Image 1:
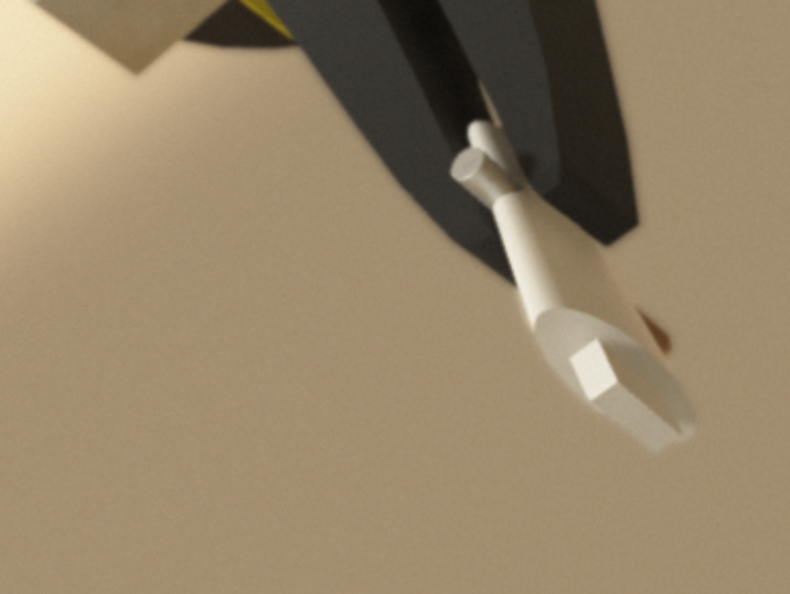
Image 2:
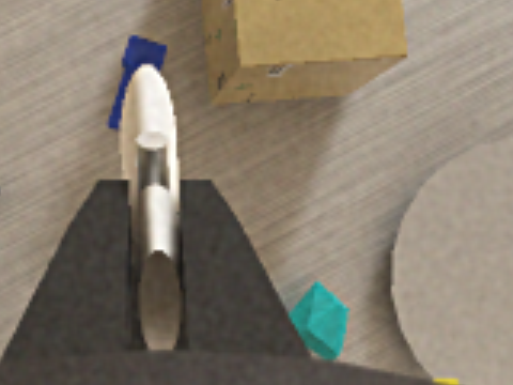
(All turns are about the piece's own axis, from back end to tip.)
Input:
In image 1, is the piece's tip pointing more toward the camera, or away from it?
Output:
Toward
